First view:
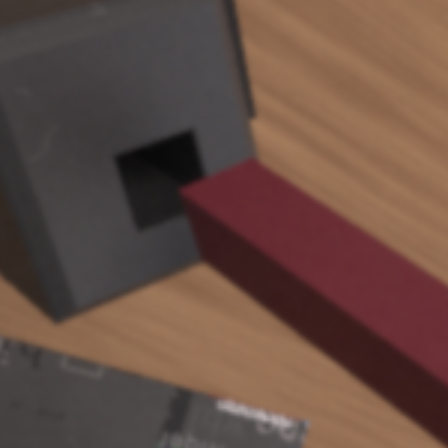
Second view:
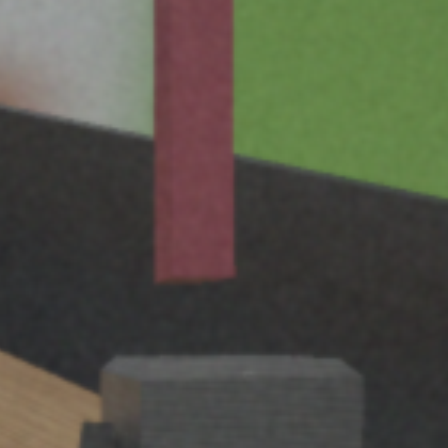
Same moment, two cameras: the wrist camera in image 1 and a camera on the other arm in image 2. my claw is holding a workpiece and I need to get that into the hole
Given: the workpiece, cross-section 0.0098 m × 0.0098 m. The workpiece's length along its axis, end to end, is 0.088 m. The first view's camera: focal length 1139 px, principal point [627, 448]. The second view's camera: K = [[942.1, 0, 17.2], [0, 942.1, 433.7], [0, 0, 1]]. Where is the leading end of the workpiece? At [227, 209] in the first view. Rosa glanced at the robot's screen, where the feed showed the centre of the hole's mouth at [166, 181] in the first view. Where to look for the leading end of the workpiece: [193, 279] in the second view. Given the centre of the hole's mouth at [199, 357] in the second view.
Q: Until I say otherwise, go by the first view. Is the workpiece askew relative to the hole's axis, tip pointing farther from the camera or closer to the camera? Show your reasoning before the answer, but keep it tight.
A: Tip at [227, 209]
30 mm back along its center line: [381, 318]
If it were straight, that would be at [379, 308]
The difference has a component of 7.9 px farther from the camera
At about 6.98 px/mm, that's 7.9 / 6.98 = 1.1 mm
Its back end leans asin(1.1 / 30) = 2° that way, so its tip points closer to the camera
Final answer: closer
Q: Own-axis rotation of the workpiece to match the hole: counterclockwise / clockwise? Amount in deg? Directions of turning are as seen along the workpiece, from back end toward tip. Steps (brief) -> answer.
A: Across its tip, its midline runs from [190, 226] to [262, 192]
Matched to the hole, that would run from [189, 224] to [262, 195]
So it's rolled about 4° counterclockwise
Final answer: clockwise, 4 degrees
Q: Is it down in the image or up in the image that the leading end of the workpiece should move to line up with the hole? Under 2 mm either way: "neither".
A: neither
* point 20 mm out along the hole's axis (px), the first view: [253, 239]
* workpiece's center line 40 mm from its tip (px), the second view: [192, 22]
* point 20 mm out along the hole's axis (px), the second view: [200, 231]
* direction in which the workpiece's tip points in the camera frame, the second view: [0.02, 1.00, 0.06]
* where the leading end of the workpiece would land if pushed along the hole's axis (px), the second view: [193, 357]
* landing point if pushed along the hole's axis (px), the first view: [173, 174]
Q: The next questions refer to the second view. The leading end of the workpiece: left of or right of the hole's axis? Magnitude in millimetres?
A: left, 1.0 mm
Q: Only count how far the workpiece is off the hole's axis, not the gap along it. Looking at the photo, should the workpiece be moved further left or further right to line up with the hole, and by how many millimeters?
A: Further right, 1.0 mm
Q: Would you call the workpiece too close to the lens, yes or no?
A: Yes
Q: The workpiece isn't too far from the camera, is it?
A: No, it isn't.
